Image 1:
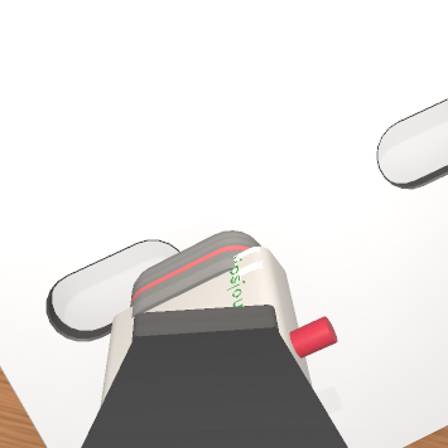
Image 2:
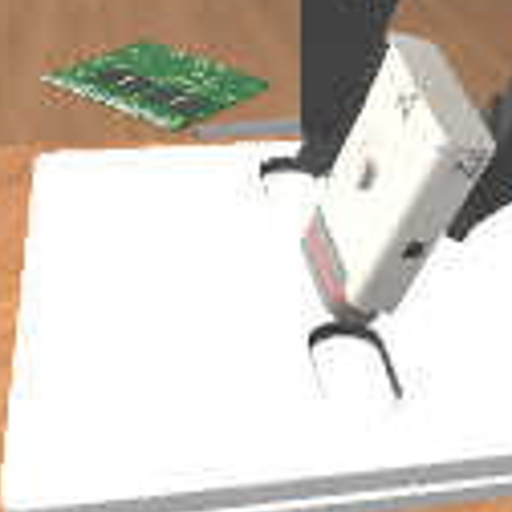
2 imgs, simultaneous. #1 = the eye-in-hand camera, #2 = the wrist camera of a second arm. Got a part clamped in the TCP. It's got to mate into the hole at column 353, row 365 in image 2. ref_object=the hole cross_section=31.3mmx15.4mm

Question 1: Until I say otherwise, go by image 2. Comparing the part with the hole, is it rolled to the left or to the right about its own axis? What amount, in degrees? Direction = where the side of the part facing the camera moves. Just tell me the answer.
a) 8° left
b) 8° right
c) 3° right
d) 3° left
b

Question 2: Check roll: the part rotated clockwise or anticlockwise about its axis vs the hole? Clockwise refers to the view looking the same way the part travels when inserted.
anticlockwise

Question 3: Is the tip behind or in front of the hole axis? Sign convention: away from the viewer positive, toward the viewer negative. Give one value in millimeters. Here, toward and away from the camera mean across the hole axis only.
18

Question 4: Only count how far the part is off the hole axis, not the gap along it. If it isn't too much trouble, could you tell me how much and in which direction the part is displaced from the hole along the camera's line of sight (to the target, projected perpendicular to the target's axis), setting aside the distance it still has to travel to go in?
18 mm away from the camera

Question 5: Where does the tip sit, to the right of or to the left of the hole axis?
left

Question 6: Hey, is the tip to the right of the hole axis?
no

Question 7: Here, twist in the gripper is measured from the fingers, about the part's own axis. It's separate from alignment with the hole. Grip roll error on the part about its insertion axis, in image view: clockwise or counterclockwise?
counterclockwise

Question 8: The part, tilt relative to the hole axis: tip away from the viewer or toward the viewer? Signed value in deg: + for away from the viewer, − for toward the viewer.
6

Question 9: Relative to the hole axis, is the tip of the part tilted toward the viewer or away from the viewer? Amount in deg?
6° away
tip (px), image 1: (197, 270)
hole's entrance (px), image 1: (118, 291)
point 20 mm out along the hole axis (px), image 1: (107, 337)
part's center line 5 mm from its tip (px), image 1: (198, 288)
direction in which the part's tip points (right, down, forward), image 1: [-0.08, -0.49, 0.87]
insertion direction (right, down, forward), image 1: [-0.11, -0.13, 0.99]
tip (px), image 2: (337, 279)
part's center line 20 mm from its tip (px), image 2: (375, 209)
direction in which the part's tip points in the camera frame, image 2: [-0.40, 0.65, 0.65]
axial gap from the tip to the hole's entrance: 9 mm
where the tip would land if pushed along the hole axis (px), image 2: (335, 313)
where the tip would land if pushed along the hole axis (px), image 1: (195, 254)
